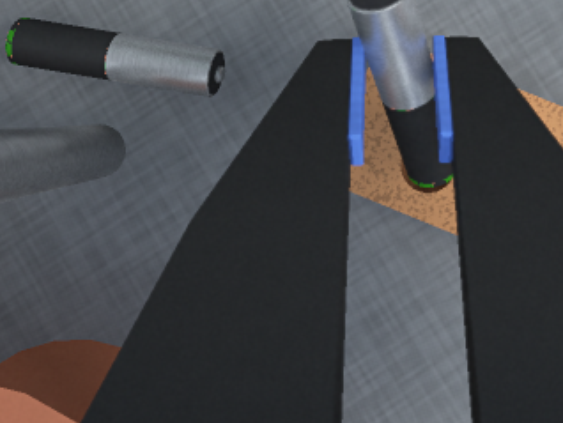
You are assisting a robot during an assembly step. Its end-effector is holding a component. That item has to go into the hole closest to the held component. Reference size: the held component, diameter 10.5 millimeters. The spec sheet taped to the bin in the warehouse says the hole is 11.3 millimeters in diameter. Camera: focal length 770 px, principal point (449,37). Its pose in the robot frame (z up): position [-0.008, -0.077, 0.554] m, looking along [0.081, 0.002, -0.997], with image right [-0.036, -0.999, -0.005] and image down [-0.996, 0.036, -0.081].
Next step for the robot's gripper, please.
Tilt the component's back end 10 degrees right and 43 degrees down in the image, pivoting on its tip. Shift the component 1.3 mm left. Then guide it straight in.
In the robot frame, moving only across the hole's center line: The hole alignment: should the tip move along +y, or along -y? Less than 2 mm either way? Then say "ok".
ok
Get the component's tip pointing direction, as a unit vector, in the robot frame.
[-0.69, -0.16, -0.70]
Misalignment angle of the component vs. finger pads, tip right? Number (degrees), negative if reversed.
+12
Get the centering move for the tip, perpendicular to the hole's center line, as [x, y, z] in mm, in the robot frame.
[-0.3, 1.4, 0.0]
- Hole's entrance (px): (428,165)
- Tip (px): (433,166)
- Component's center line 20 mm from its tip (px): (411,95)
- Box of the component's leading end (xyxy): [408, 146, 459, 187]
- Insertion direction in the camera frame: [0.01, 0.08, 1.00]
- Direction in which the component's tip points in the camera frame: [0.18, 0.74, 0.65]
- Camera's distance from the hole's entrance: 16.0 cm
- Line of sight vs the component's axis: 41 degrees
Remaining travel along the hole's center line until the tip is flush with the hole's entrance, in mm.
Can't tell exactly when looking along the axis: about 0 to 12 mm. A side view would help.
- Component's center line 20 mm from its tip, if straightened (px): (430,177)
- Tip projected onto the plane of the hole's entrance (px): (434,163)
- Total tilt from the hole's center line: 45 degrees
